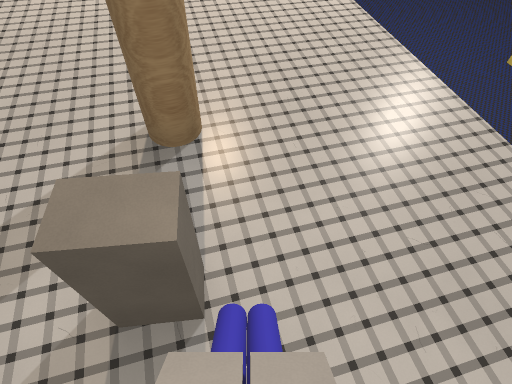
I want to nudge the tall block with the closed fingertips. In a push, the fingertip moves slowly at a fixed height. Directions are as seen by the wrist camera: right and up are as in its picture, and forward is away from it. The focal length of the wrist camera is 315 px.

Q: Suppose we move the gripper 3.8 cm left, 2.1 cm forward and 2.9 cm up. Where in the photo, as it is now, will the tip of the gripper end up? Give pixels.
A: [173, 253]

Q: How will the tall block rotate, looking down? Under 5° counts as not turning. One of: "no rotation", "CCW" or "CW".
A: CCW
